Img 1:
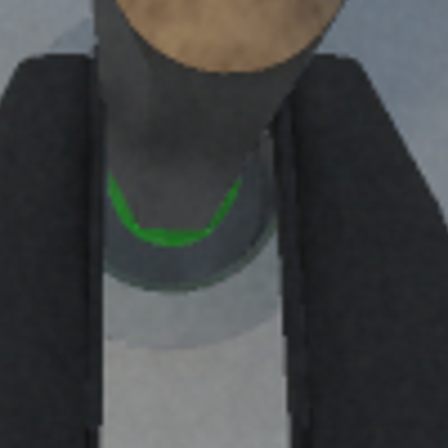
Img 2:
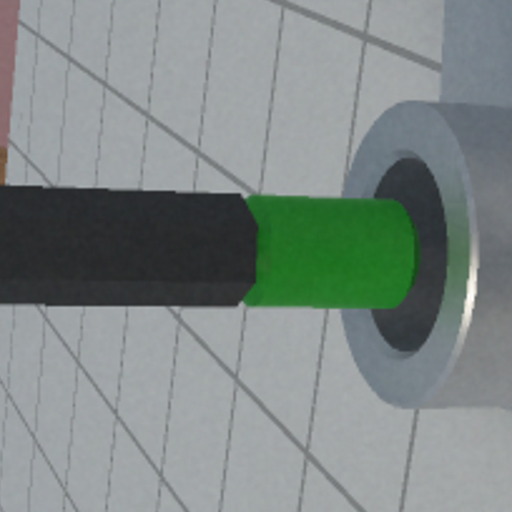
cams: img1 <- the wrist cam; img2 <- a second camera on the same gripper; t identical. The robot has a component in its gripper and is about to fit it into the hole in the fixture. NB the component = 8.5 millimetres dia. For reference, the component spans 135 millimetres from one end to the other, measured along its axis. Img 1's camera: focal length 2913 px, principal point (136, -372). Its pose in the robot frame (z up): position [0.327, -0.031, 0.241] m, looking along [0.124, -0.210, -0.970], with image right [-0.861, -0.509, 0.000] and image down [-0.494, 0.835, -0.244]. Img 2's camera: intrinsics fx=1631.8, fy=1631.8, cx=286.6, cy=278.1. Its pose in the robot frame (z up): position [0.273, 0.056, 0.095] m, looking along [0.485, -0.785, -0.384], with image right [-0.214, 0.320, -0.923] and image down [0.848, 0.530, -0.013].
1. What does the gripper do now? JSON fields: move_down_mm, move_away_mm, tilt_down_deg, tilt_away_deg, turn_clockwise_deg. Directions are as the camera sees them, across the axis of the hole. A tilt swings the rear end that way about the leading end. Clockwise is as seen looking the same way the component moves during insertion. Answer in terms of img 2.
{"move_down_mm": 0.0, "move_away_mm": 1.0, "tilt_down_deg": 0, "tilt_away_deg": 0, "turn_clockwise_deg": 0}
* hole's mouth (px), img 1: (171, 170)
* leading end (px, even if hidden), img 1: (171, 184)
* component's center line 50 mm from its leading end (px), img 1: (185, 127)
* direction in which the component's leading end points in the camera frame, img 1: [0.00, 0.24, 0.97]
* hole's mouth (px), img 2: (397, 254)
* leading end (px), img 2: (401, 254)
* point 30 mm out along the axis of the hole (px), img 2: (18, 246)
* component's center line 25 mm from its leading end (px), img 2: (88, 247)
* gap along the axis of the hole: 0.000 m
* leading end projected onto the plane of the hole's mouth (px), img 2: (403, 254)
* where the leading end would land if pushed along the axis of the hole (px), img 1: (171, 184)
